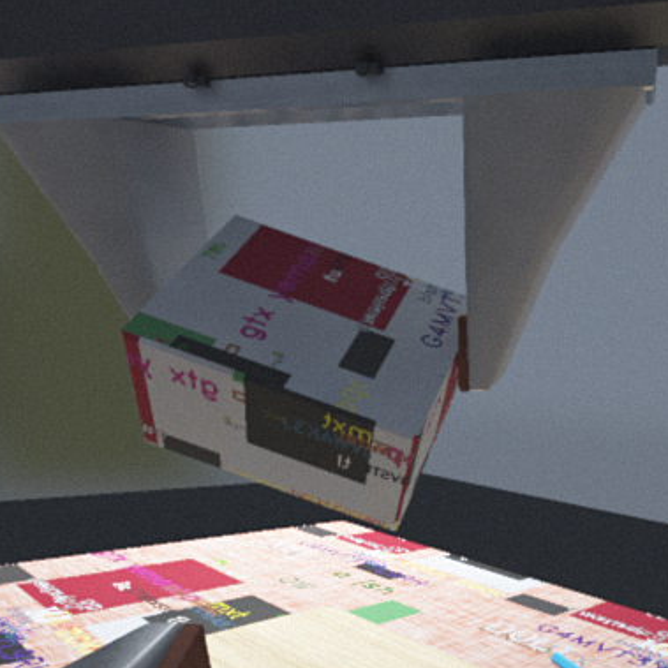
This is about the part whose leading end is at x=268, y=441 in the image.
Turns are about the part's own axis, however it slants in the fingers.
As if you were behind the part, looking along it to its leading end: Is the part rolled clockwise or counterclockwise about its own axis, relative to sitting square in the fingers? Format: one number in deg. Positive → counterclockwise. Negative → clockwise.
19
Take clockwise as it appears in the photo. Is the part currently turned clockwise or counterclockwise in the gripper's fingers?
clockwise
